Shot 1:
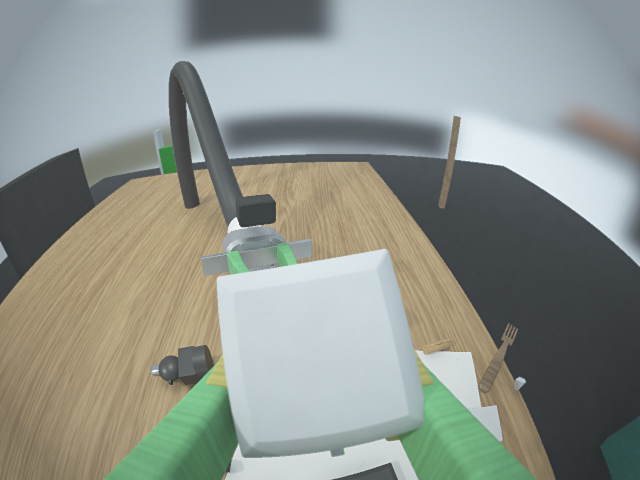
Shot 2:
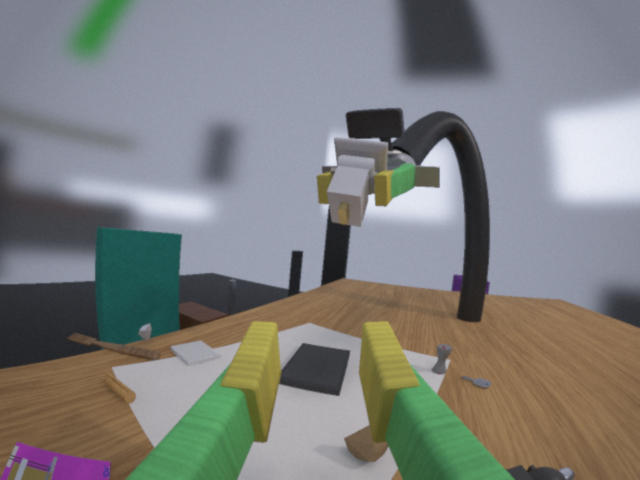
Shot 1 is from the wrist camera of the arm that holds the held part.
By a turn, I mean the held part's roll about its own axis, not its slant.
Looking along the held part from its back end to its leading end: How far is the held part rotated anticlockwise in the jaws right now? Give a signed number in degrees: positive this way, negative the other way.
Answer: 10
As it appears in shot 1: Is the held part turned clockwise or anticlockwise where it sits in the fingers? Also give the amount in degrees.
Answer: Anticlockwise, 10°
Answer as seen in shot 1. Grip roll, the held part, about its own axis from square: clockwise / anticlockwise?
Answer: Anticlockwise
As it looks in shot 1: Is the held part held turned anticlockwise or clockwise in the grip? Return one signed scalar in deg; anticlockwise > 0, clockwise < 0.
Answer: 10
